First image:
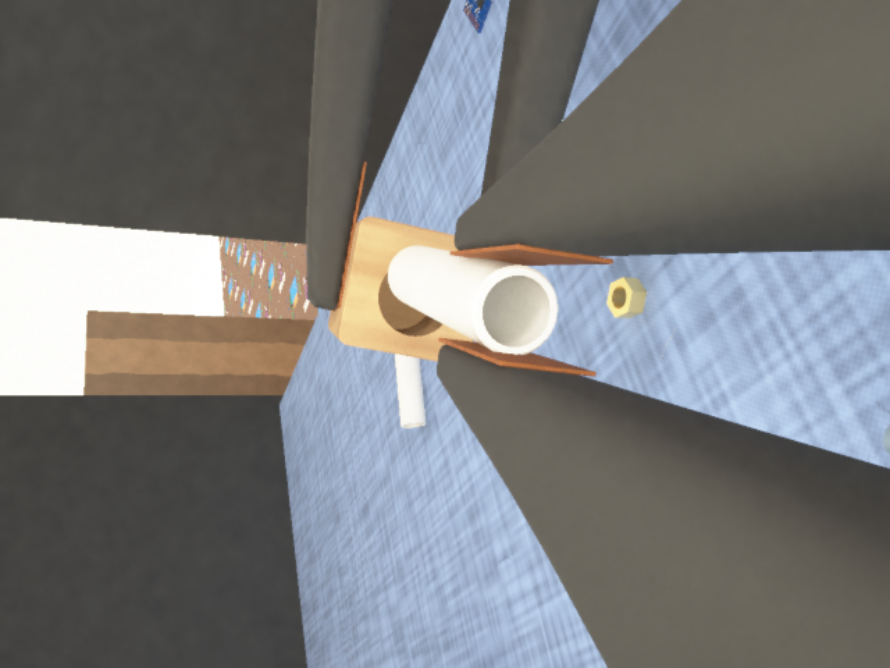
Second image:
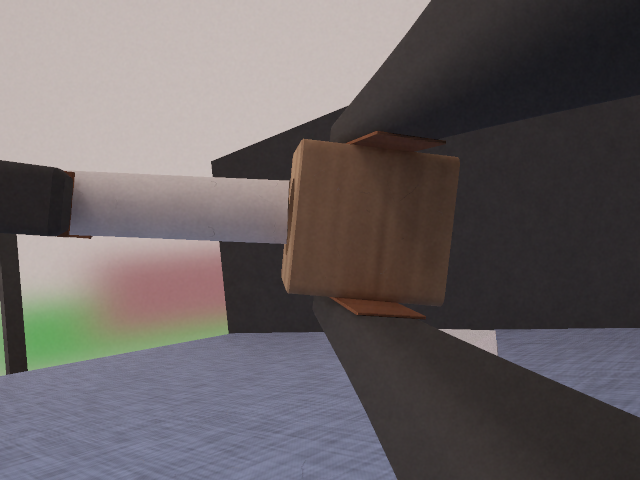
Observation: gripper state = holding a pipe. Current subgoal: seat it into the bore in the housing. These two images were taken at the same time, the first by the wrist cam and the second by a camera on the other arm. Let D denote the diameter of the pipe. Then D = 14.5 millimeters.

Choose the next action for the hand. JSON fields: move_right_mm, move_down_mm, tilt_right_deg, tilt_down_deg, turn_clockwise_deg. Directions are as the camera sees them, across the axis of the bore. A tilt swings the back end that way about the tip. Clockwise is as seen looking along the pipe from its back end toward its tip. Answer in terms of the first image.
{"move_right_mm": -0.1, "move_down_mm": 5.4, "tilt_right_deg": -2, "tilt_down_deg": -5, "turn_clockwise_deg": 0}
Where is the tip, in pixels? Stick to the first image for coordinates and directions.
(417, 275)
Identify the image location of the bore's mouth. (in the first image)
(416, 298)
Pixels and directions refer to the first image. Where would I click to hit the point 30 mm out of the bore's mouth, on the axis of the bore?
(444, 302)
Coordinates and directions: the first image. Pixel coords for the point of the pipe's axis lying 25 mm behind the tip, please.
(445, 285)
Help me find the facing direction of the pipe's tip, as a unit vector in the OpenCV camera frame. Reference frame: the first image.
[-0.26, -0.17, 0.95]
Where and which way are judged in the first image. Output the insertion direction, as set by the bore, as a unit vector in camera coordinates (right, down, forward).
[-0.22, -0.10, 0.97]
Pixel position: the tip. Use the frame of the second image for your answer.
(288, 212)
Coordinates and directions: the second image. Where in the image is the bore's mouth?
(289, 216)
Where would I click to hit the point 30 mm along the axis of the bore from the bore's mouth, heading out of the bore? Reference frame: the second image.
(162, 203)
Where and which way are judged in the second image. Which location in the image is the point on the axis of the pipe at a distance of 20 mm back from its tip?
(200, 208)
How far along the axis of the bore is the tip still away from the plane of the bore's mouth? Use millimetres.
1 mm
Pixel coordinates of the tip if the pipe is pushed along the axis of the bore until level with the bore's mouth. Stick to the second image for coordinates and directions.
(291, 212)
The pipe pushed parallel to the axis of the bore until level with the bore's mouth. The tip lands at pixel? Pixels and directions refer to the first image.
(416, 275)
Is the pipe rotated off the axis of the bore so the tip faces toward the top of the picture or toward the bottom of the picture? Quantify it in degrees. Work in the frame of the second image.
3 deg up
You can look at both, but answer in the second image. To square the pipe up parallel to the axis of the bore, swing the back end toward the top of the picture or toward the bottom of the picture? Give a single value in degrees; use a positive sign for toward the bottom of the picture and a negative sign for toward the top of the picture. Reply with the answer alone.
-3
